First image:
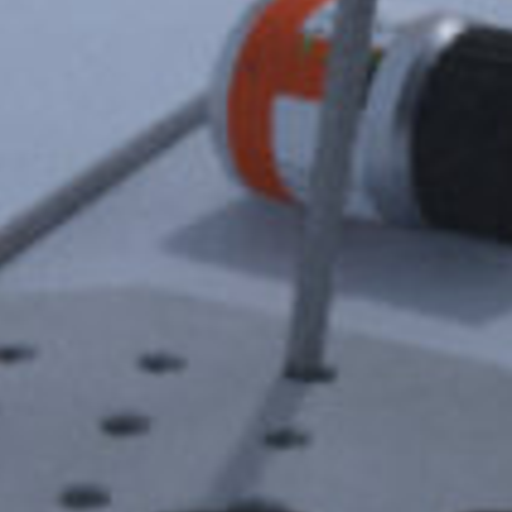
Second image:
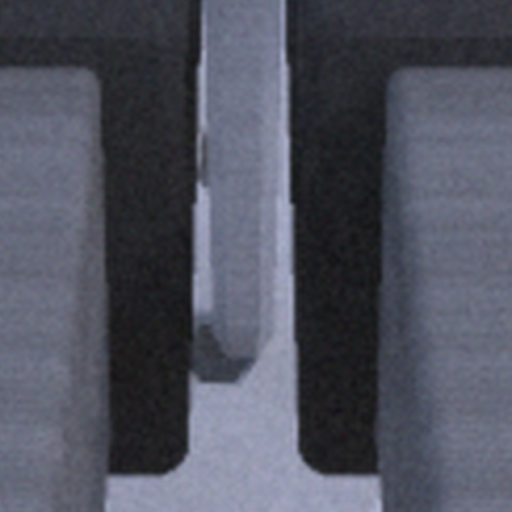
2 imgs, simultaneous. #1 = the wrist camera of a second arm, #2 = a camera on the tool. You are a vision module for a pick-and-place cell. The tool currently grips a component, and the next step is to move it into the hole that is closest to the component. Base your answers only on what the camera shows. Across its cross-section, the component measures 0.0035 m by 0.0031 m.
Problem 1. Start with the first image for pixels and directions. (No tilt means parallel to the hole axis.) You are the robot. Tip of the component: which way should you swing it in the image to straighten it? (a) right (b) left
a

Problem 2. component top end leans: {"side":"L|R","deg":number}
{"side":"R","deg":6}

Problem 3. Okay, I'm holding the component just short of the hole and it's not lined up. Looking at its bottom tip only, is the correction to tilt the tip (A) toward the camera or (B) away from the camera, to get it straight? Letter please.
A

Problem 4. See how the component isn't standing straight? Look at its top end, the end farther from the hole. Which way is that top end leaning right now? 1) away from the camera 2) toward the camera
2

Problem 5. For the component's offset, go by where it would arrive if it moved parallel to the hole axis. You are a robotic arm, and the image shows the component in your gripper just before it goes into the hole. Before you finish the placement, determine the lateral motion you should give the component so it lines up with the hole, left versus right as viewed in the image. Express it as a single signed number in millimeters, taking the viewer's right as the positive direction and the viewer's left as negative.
+0.6 mm

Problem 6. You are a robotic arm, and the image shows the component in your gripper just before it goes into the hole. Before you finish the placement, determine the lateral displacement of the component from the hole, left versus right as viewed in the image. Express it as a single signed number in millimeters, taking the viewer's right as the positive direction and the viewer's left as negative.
-0.6 mm

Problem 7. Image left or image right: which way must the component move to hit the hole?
Image right

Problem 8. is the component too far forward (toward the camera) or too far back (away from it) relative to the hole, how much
too far back, 1.6 mm

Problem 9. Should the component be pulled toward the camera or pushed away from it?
pulled
